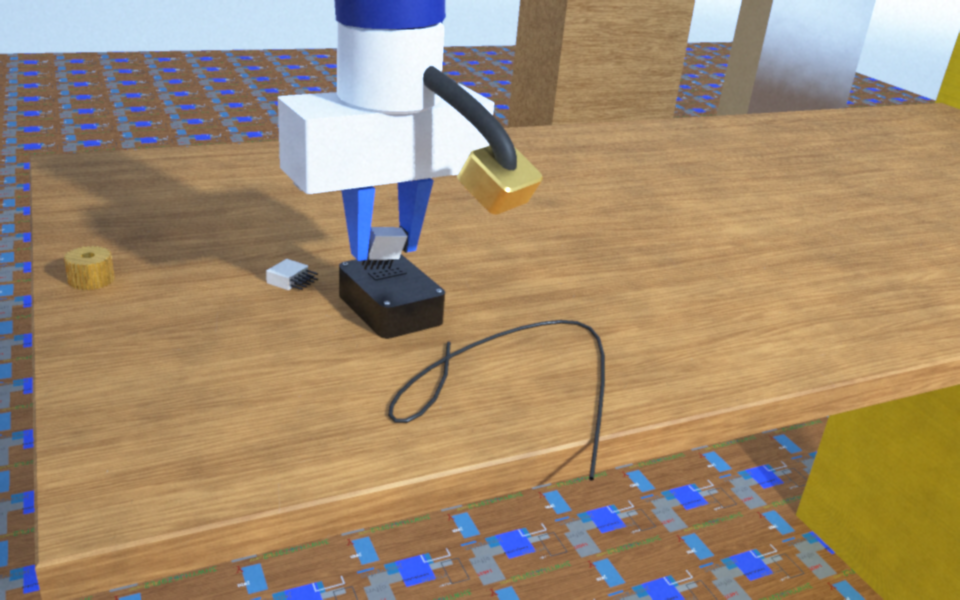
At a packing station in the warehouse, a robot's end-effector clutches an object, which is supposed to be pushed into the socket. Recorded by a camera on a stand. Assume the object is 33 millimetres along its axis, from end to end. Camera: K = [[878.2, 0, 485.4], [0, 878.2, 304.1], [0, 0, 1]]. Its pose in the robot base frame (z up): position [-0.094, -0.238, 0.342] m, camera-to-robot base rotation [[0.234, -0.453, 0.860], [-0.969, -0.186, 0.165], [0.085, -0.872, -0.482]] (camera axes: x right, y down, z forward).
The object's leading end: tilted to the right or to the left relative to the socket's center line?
left
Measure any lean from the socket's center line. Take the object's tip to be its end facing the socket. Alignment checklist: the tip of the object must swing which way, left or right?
right
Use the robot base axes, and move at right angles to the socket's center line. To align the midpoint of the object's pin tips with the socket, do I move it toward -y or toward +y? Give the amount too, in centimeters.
0.39 cm -y
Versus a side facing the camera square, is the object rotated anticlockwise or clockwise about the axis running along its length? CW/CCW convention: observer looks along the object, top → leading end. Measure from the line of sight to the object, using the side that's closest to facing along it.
anticlockwise
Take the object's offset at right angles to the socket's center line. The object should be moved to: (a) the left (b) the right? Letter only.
b
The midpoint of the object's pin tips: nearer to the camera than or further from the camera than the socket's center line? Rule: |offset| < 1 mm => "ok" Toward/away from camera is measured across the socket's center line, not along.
nearer
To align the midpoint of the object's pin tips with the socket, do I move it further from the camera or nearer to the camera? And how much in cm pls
1.50 cm further
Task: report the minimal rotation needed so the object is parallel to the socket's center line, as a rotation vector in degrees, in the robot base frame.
[-17, 3, 0]
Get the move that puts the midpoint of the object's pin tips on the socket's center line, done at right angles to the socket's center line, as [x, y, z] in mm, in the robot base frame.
[17.2, -3.9, 0.0]
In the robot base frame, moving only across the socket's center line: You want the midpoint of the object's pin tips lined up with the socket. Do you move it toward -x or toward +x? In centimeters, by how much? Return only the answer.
1.72 cm +x
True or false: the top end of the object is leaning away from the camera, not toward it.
False
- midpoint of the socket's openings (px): (387,272)
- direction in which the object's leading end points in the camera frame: [-0.35, 0.75, 0.55]
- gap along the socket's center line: 1.21 cm
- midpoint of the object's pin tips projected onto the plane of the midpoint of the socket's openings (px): (375,280)
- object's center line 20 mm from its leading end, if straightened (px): (376,242)
